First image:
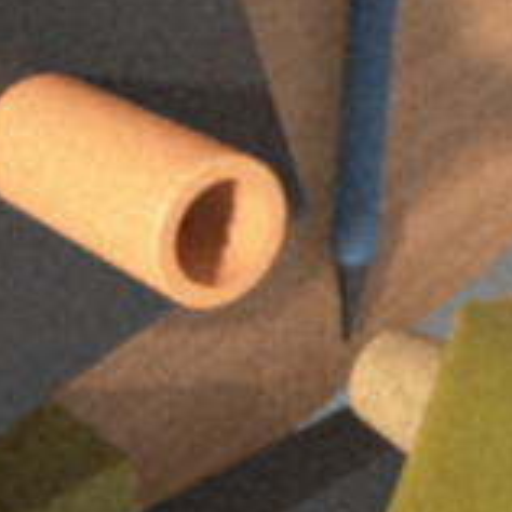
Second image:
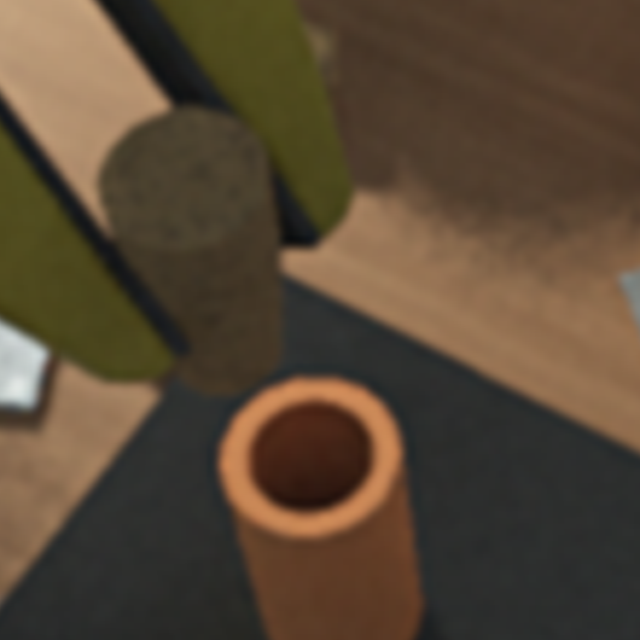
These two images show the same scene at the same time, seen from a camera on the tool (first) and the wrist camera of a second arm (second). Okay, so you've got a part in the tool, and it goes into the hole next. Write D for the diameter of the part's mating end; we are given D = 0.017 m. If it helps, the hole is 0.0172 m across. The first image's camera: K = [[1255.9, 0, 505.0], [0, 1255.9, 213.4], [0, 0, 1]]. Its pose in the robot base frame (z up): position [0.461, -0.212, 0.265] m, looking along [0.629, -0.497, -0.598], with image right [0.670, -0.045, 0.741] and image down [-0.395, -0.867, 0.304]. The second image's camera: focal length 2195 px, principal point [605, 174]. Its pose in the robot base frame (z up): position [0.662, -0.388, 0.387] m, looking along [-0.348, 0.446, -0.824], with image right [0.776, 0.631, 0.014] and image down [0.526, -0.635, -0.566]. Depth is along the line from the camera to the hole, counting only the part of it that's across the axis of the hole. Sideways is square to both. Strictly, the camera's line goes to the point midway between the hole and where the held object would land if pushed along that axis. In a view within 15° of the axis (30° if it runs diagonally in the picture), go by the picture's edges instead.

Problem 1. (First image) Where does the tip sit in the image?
[386, 372]
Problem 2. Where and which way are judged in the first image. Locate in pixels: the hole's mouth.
[223, 233]
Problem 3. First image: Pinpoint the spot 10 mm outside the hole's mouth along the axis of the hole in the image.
[265, 255]
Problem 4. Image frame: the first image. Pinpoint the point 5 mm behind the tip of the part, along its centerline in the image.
[412, 387]
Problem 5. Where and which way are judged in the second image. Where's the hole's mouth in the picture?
[311, 456]
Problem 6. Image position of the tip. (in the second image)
[226, 347]
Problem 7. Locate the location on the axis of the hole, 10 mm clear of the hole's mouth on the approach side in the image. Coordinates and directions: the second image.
[303, 420]
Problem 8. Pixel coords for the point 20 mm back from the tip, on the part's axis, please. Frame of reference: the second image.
[204, 258]
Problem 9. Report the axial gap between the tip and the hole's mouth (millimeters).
37
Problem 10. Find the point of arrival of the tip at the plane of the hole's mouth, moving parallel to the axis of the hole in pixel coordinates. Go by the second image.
[262, 485]
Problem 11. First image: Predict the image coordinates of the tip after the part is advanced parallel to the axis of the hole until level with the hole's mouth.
[220, 280]
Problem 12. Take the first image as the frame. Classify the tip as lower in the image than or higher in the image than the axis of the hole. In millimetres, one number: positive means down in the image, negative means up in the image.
6
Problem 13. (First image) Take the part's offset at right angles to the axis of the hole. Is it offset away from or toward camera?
Away
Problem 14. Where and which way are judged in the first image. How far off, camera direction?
4 mm too far from the camera.
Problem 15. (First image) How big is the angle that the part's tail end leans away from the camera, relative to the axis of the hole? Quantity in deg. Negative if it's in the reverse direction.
0
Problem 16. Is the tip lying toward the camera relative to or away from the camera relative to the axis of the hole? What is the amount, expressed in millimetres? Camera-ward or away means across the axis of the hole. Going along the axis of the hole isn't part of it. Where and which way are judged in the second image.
2 mm toward
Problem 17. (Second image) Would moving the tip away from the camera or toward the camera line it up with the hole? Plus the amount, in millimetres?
2 mm away
